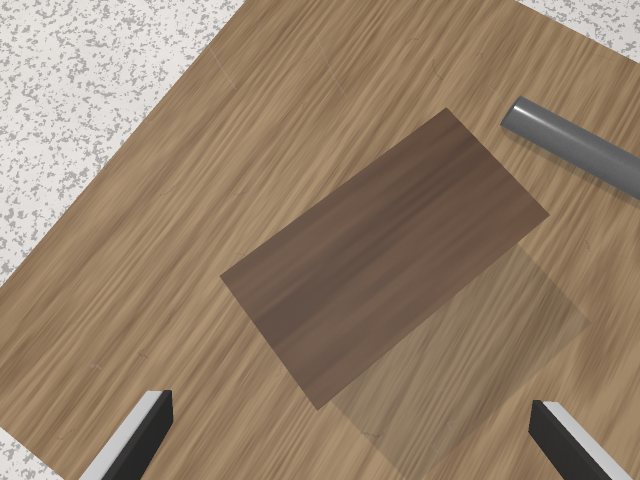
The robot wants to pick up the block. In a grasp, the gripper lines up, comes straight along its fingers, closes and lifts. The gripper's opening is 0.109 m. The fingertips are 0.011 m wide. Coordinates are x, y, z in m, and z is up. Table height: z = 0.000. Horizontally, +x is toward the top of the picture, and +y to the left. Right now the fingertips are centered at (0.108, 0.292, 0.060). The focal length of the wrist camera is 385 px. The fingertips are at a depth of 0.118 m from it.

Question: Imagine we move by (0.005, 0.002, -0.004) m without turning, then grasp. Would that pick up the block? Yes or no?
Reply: No
